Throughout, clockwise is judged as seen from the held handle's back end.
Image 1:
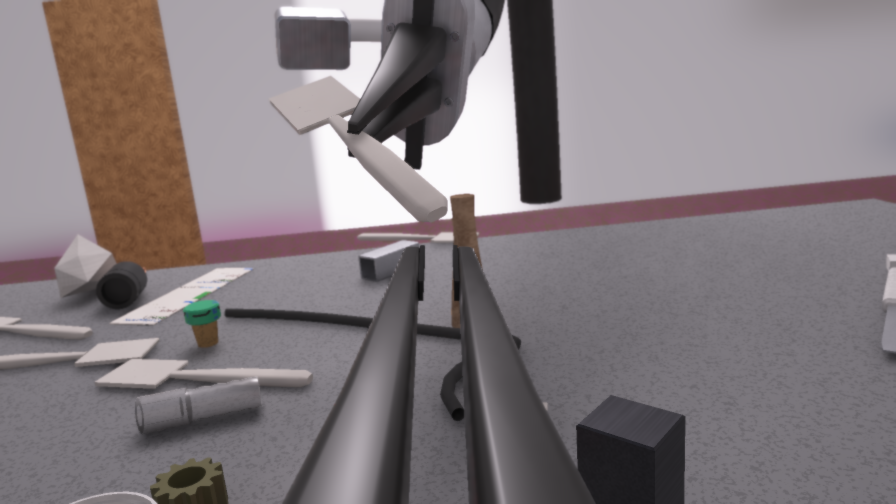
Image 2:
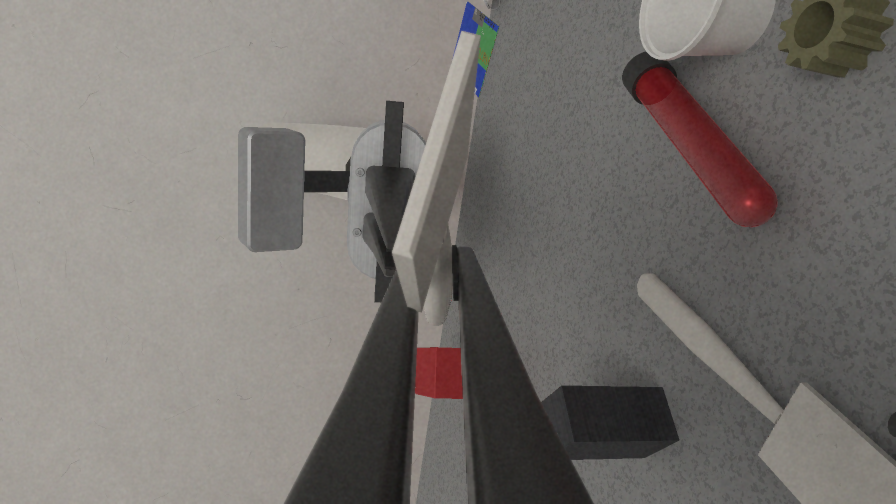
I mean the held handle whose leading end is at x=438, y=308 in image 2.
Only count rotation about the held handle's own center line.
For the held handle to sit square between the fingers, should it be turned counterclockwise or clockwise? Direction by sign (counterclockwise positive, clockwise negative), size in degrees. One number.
16
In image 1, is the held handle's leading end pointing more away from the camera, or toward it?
toward
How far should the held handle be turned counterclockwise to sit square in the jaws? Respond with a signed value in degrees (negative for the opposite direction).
16
